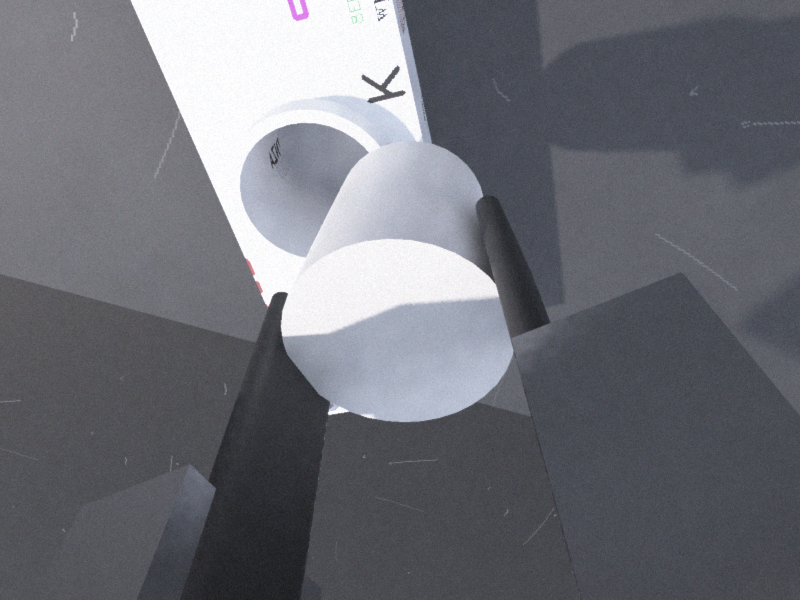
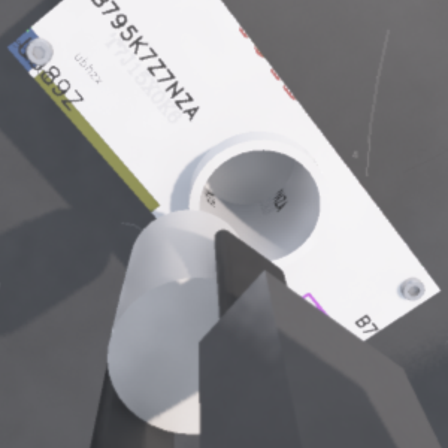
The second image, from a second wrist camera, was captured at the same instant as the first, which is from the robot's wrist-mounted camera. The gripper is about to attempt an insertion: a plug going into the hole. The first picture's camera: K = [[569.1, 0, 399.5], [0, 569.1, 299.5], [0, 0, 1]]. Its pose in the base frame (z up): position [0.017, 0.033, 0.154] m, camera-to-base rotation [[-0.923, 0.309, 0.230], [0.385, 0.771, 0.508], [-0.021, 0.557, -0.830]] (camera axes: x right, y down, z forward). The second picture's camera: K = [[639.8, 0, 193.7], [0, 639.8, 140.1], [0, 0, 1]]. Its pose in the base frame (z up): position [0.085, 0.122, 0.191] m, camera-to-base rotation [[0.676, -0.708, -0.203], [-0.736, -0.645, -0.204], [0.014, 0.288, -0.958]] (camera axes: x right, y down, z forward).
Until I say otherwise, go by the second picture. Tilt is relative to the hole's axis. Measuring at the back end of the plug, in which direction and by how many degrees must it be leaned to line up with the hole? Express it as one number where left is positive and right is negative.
+2°

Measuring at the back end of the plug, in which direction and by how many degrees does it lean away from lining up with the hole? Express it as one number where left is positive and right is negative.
-2°

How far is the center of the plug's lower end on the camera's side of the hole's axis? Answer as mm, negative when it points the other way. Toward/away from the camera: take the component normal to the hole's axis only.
-7.2

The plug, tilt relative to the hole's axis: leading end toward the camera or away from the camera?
Away

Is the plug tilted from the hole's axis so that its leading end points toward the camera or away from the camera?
Away
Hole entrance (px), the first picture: (313, 195)
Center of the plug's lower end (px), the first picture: (411, 211)
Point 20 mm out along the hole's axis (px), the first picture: (296, 242)
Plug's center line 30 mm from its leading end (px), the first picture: (400, 306)
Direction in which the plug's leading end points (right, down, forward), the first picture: [0.07, -0.58, 0.81]
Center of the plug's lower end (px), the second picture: (188, 264)
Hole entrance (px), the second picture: (259, 207)
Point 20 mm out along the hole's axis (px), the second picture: (270, 244)
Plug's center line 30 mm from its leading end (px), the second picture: (194, 334)
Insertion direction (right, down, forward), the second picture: [-0.01, -0.29, 0.96]
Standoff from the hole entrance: 10.2 mm
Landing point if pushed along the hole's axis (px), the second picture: (188, 244)
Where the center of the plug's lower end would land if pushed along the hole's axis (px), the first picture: (411, 189)

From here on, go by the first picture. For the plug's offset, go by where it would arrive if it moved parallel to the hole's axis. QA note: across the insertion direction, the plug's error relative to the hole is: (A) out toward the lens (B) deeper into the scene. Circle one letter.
A

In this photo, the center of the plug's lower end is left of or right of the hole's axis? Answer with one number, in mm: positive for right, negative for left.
19.1

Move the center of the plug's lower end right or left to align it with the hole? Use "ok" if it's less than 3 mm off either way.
Left
